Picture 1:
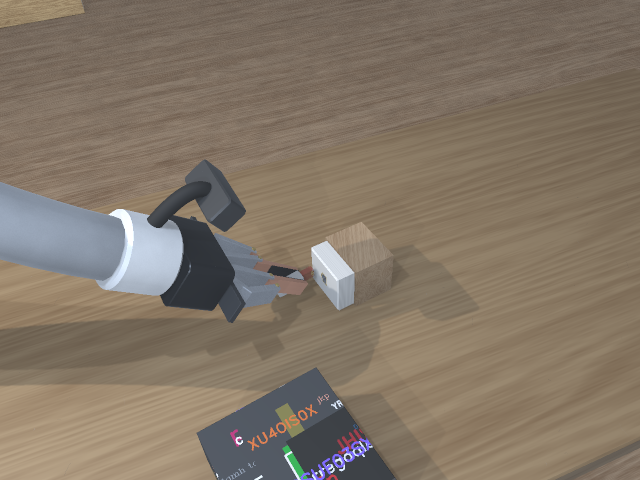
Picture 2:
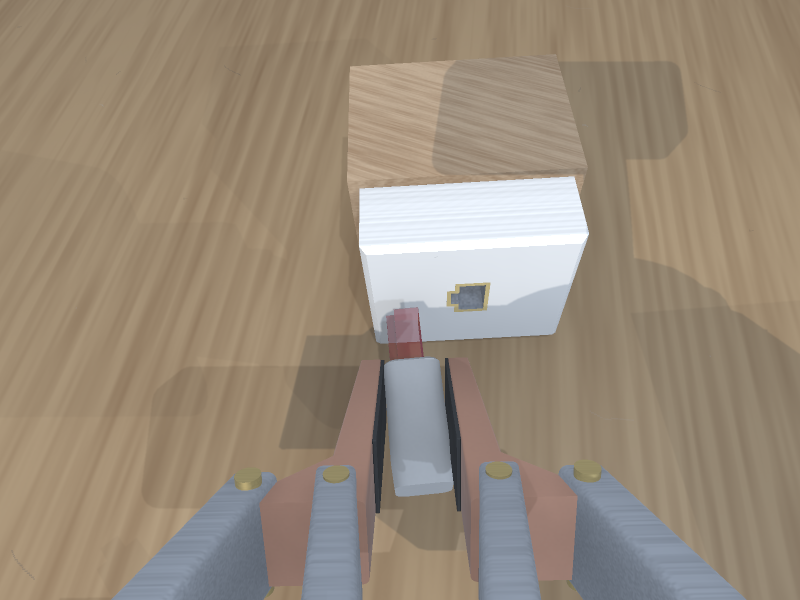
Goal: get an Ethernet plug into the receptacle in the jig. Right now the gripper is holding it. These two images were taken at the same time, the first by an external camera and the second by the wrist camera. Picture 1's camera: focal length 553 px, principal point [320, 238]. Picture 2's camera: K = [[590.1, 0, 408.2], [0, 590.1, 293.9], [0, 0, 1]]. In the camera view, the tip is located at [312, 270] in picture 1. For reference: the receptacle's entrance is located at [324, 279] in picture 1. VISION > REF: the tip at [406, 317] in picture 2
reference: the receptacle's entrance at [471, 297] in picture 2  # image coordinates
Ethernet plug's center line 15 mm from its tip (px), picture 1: [301, 277]
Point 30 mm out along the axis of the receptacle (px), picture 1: [300, 290]
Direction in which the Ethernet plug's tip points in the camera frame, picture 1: [0.83, -0.45, 0.33]
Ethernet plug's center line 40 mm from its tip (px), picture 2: [421, 462]
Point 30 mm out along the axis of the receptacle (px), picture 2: [483, 397]
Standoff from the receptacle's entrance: 4.6 mm
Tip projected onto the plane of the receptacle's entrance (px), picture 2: [405, 303]
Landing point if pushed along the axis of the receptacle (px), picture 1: [316, 269]
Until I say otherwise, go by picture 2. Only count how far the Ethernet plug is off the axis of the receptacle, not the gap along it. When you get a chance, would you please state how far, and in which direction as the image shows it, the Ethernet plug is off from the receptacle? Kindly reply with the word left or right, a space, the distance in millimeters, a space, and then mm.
left 18.6 mm
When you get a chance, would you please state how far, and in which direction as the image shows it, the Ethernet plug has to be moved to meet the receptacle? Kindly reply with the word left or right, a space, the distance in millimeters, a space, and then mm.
right 18.6 mm
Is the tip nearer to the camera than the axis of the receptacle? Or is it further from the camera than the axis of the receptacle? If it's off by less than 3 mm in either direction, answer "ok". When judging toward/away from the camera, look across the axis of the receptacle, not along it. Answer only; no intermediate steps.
ok
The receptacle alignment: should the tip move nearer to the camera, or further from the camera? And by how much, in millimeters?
Nearer, 0.3 mm
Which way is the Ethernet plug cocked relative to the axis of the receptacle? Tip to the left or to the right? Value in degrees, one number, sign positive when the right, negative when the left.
-3
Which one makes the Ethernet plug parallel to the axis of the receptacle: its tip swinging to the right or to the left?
Right
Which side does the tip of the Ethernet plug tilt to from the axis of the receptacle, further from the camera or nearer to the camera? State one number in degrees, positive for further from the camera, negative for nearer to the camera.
-4
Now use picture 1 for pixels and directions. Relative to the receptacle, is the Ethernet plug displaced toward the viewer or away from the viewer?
Away from the viewer
